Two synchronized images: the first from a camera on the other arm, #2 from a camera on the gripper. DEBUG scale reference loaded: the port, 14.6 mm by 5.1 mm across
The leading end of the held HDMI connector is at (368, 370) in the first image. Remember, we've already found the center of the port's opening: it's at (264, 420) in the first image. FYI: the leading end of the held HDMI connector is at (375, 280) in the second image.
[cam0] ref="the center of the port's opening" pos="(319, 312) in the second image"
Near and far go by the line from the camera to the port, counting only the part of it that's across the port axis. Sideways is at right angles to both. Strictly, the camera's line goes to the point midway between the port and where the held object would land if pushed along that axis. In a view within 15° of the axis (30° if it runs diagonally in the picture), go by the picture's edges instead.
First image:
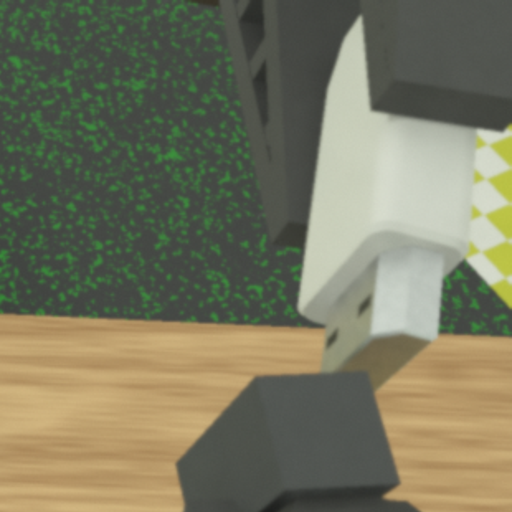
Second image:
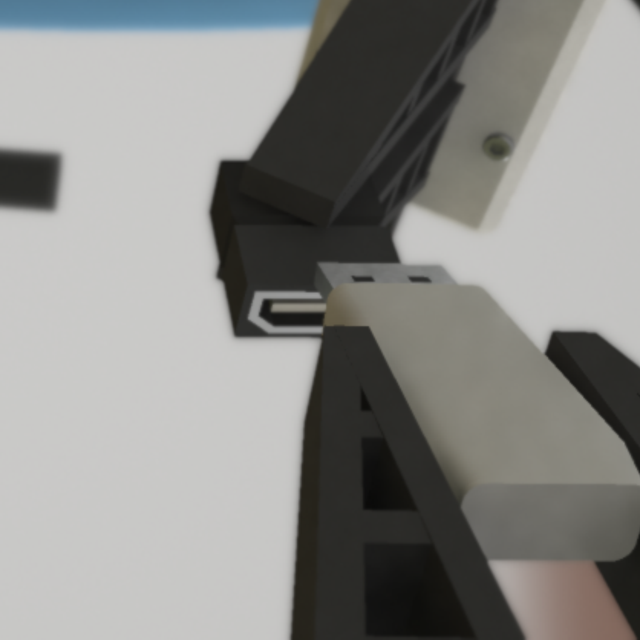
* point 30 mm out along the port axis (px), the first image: (192, 143)
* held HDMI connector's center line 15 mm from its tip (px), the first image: (383, 233)
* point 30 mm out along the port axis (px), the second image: (381, 535)
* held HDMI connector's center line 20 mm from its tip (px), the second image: (440, 371)
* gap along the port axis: 0.003 m
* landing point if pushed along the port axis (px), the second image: (370, 263)
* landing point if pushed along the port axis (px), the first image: (376, 397)
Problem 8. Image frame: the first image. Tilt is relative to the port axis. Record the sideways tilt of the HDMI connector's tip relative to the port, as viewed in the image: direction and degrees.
Left, 17.9°
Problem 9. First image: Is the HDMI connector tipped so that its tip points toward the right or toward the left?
Its tip points toward the left.
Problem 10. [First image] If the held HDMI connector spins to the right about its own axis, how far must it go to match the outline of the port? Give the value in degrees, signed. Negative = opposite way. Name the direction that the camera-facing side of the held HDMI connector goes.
0.0
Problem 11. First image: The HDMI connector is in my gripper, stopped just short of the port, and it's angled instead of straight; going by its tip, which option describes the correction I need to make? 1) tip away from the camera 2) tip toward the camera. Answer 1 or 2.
1
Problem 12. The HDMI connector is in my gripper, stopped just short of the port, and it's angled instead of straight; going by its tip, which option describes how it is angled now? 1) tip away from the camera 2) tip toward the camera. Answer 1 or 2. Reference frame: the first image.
2
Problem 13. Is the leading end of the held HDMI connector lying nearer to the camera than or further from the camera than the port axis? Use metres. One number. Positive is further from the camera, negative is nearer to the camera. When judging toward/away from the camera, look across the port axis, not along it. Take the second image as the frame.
-0.006
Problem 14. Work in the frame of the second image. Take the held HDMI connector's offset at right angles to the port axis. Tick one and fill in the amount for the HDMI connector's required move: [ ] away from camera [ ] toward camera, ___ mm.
Away from camera, 6 mm
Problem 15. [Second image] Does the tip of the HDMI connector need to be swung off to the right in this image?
Yes.
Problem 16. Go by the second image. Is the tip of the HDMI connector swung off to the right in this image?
No.
